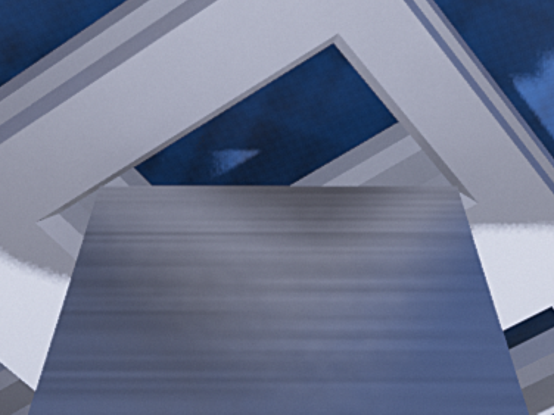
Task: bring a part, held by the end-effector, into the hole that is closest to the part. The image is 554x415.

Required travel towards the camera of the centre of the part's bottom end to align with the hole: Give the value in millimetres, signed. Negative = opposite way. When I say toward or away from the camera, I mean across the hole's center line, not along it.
4.6

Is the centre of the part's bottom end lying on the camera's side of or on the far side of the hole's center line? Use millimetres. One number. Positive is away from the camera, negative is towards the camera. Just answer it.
4.6

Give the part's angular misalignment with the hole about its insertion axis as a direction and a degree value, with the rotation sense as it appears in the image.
clockwise 36.4 deg

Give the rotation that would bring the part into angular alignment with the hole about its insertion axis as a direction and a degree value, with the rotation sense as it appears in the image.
anticlockwise 36.4 deg

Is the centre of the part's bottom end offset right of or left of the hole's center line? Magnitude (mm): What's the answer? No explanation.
Right, 3.4 mm
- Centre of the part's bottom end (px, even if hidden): (278, 262)
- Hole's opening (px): (255, 212)
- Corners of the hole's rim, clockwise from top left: (54, 224), (334, 51), (459, 200), (188, 349)
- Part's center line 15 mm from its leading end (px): (278, 370)
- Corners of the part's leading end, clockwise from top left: (109, 186), (447, 186), (433, 332), (123, 332)
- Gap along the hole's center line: 4.3 mm
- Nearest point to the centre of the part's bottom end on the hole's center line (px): (254, 237)
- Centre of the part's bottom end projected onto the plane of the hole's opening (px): (278, 237)
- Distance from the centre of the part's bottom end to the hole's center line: 5.7 mm
